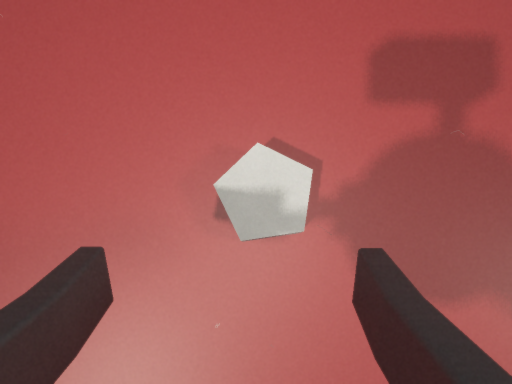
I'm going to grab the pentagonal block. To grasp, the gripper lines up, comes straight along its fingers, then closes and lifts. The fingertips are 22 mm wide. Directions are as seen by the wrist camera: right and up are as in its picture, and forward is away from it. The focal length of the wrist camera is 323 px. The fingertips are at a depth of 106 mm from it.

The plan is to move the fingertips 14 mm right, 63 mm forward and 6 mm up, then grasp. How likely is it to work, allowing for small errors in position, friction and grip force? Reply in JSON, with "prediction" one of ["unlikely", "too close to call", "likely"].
{"prediction": "likely"}

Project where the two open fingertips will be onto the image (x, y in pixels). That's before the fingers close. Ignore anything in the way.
[190, 232] and [344, 233]

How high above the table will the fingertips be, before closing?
13 mm

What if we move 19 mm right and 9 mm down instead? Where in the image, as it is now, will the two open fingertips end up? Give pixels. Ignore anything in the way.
[165, 301] and [411, 303]

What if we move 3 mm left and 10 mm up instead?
[100, 245] and [346, 246]

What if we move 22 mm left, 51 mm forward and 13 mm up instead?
[111, 222] and [277, 223]
